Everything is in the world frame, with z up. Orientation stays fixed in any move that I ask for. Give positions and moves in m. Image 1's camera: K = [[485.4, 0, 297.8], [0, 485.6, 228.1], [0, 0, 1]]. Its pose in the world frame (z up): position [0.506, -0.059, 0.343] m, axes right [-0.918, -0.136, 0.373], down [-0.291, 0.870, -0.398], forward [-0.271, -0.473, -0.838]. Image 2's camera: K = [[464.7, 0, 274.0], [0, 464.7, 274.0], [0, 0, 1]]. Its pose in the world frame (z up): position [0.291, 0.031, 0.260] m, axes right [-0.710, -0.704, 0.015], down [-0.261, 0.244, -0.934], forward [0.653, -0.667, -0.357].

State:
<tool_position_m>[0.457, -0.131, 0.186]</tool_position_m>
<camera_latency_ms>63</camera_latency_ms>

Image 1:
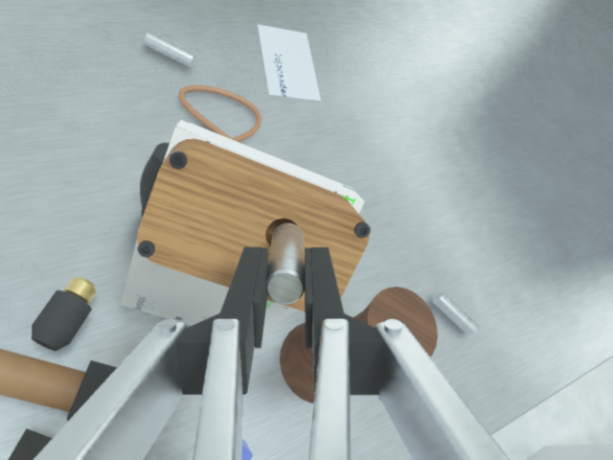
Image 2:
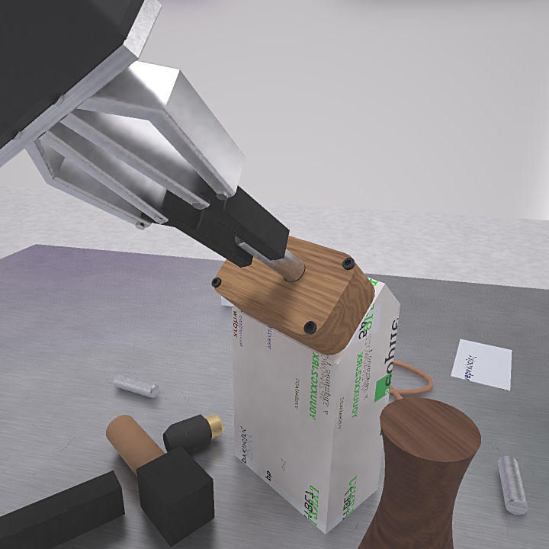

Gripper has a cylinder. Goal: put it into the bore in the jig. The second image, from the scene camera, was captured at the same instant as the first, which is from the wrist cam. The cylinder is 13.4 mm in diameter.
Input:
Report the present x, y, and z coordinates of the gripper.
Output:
[0.457, -0.131, 0.186]
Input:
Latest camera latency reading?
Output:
63 ms
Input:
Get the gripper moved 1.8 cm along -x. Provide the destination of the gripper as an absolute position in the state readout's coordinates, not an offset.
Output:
[0.439, -0.131, 0.186]
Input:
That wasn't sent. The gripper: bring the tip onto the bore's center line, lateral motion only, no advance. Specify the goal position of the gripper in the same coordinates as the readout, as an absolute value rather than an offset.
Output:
[0.459, -0.131, 0.186]
